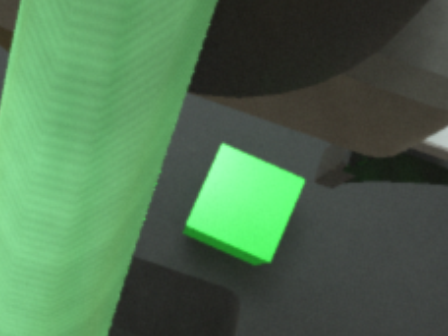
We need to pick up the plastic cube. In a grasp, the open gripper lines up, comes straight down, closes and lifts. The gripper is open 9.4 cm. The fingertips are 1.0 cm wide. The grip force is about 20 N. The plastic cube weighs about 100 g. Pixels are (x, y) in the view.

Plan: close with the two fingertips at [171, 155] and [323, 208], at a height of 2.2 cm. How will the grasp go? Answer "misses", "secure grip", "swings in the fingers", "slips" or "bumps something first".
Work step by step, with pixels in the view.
Way in: clear.
The fingers overlap it by 2.6 cm from their tips.
Width at the pads: 4.8 cm
Once gripped, the pads press on it head-on.
Weight: about 100 g
Center of mass: [239, 208], 1.7 cm horizontally from the middle of where it's gripped
The pads can hold that.
Answer: secure grip
